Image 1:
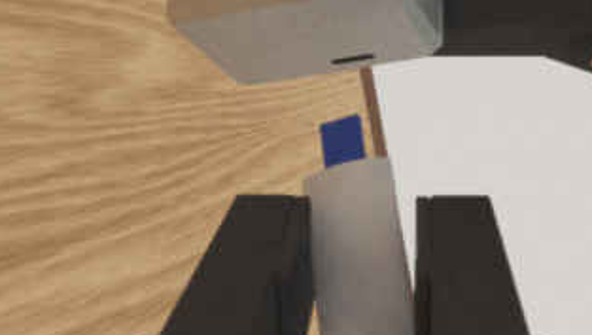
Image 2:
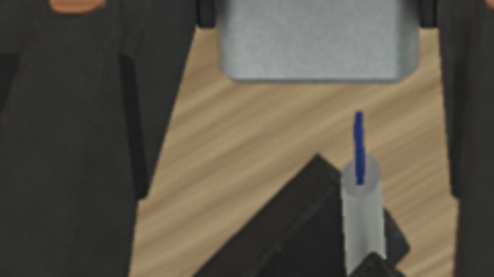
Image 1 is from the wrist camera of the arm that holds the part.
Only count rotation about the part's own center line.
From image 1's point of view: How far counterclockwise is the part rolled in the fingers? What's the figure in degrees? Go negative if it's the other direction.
21
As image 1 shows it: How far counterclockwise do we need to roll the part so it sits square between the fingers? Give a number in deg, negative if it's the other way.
-21
